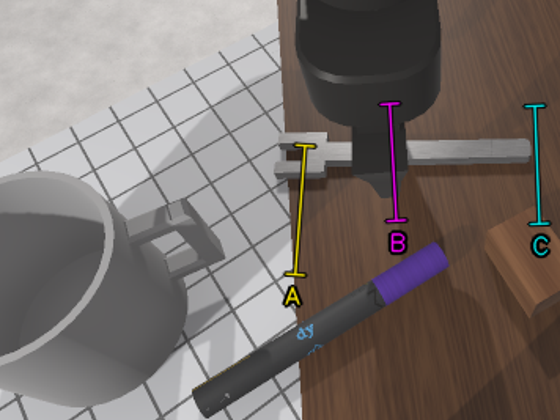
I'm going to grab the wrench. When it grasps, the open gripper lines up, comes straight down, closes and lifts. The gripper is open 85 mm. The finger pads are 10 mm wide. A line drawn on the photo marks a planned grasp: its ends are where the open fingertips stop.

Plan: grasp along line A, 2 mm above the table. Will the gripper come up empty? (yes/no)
yes
